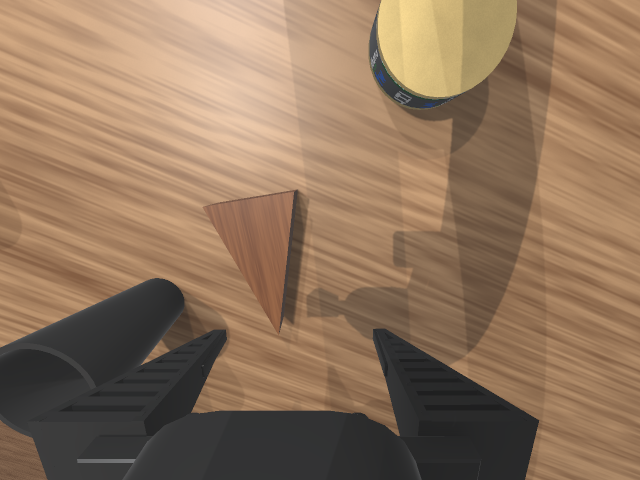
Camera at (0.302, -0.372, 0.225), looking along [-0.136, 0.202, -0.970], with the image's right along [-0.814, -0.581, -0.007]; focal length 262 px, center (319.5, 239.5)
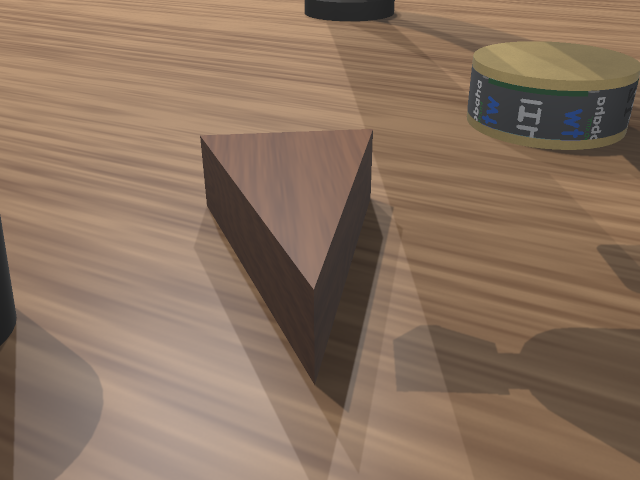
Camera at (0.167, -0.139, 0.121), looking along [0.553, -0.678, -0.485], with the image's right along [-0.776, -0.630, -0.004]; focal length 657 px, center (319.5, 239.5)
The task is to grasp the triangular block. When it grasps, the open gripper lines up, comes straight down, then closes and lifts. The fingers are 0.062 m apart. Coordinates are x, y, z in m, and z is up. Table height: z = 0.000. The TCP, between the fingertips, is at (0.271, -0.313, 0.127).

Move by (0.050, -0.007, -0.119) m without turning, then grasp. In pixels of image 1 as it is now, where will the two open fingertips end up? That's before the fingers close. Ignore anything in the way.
(229, 212) and (304, 211)

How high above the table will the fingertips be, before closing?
0.009 m

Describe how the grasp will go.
A finger hits the triangular block on the way in.
